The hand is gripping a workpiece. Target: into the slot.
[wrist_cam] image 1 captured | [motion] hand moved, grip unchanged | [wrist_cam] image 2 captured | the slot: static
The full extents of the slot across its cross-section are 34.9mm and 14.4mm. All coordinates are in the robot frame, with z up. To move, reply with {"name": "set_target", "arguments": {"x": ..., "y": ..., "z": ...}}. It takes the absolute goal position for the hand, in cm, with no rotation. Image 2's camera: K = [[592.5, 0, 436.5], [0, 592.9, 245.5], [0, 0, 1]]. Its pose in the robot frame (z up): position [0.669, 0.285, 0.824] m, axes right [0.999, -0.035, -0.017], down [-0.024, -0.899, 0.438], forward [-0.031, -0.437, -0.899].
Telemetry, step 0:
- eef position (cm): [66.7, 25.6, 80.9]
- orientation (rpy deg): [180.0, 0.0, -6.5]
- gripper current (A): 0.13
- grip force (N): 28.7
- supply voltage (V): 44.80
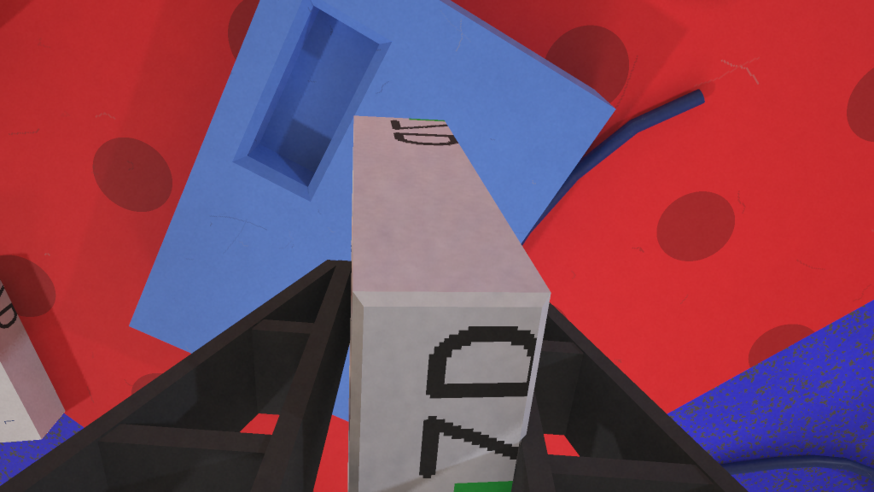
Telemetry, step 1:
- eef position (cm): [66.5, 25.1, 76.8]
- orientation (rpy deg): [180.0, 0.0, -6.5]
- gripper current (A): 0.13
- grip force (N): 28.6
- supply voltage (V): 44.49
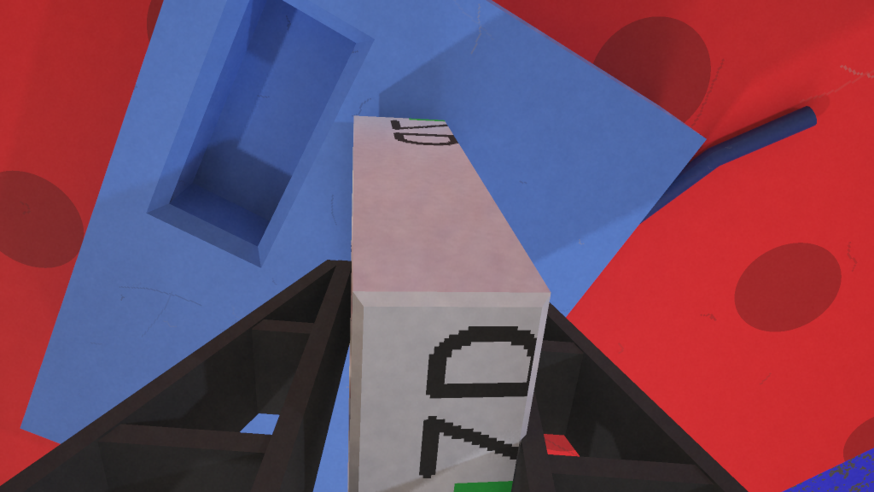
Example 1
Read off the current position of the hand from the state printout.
[66.5, 25.1, 76.8]
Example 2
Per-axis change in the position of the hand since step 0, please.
[-0.2, -0.5, -4.1]
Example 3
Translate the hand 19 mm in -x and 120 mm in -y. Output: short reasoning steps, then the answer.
Now at [66.5, 25.1, 76.8]
Move by [-1.9, -12.0, 0.0]
x: 66.5 - 1.9 = 64.6
y: 25.1 - 12.0 = 13.1
z: 76.8 + 0.0 = 76.8
=> {"name": "set_target", "arguments": {"x": 64.6, "y": 13.1, "z": 76.8}}
